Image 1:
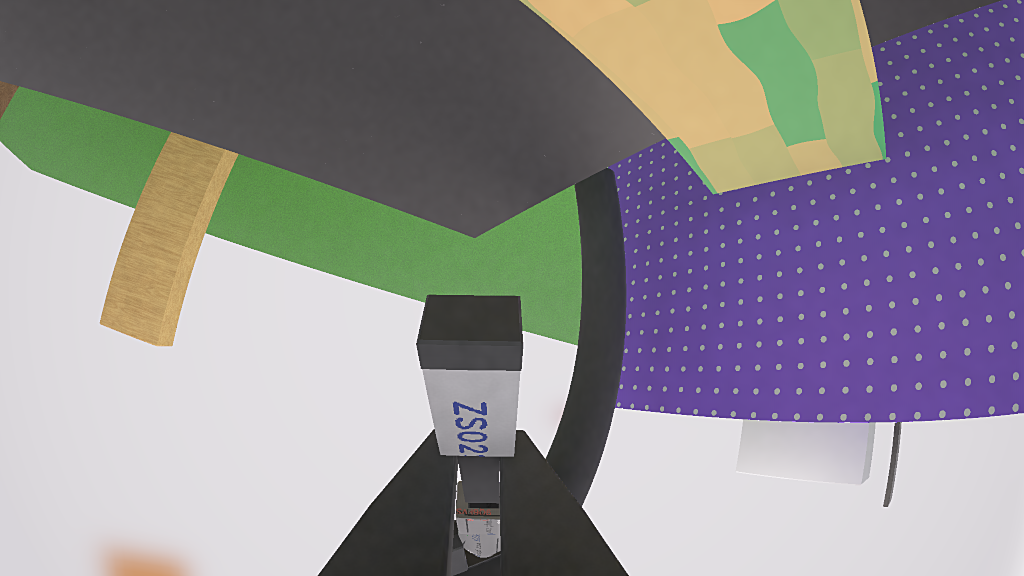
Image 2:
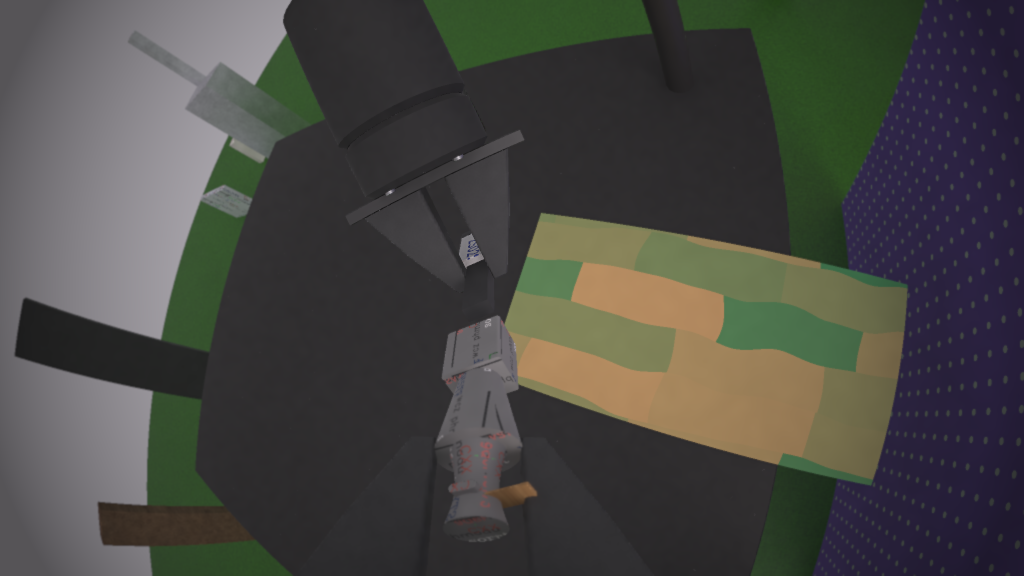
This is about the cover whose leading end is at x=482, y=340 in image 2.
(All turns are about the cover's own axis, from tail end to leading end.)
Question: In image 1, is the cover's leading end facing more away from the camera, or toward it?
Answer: toward

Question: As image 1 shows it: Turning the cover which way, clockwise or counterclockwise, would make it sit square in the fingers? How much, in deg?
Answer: 25.1 degrees counterclockwise
